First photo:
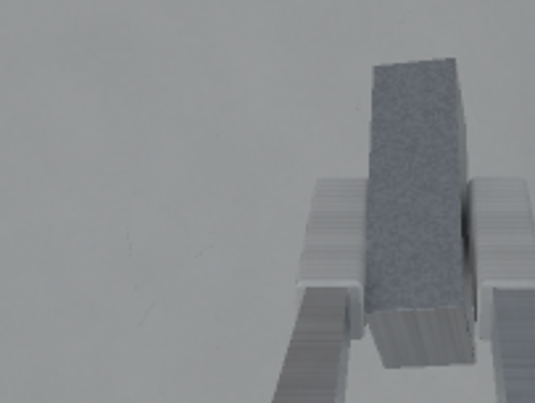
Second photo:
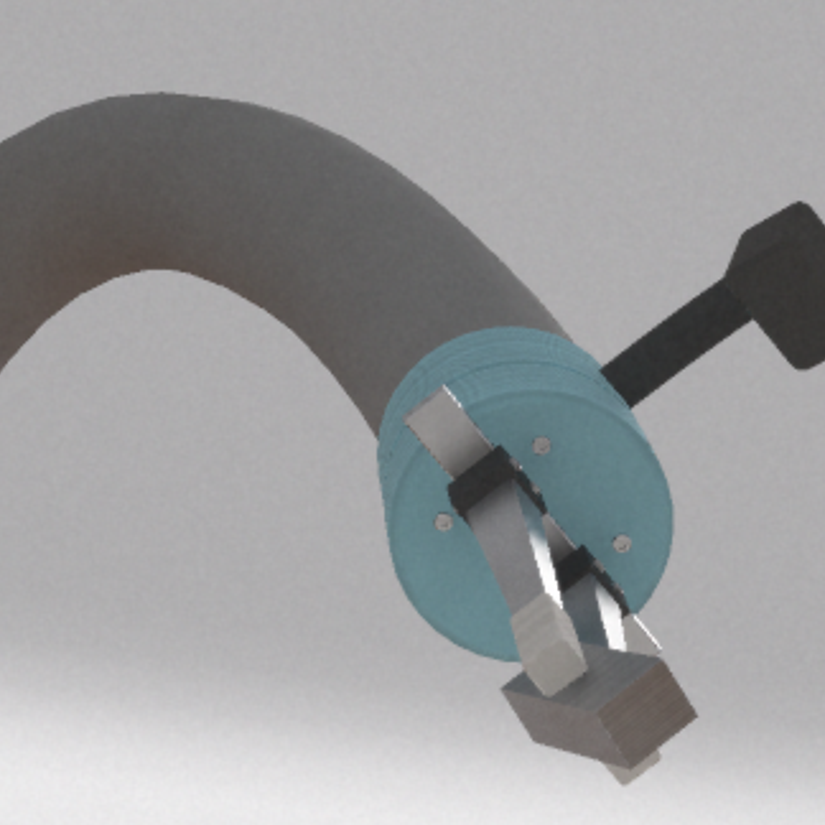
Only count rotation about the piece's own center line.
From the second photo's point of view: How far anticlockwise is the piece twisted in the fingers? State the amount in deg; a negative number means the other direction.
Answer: -8

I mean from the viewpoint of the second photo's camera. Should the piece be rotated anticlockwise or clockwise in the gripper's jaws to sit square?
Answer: Anticlockwise

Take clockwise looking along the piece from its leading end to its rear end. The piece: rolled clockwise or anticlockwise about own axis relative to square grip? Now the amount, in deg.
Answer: Clockwise, 8°
